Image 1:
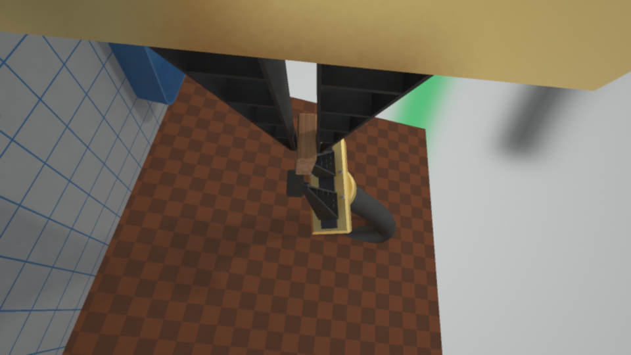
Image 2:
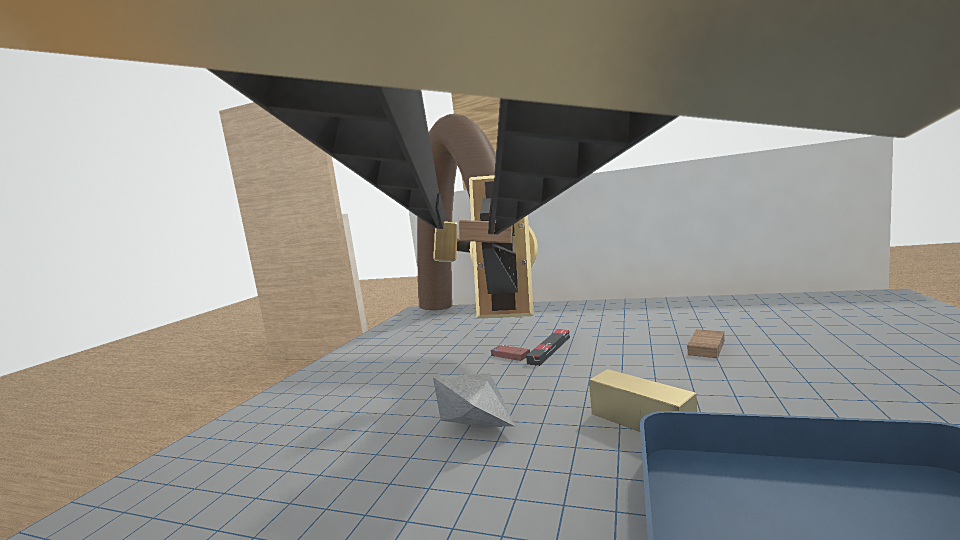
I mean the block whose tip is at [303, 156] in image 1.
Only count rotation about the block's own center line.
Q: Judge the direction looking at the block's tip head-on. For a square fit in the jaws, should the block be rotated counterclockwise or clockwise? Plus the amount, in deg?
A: Counterclockwise, 6°

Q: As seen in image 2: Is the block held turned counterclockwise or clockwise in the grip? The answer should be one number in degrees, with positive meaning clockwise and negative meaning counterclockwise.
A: 6

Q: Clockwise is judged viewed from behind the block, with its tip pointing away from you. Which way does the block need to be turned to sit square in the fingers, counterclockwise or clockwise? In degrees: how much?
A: Clockwise, 6°

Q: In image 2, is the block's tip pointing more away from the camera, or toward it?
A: Toward

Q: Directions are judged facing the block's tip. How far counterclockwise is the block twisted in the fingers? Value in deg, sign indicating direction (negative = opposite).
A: -6
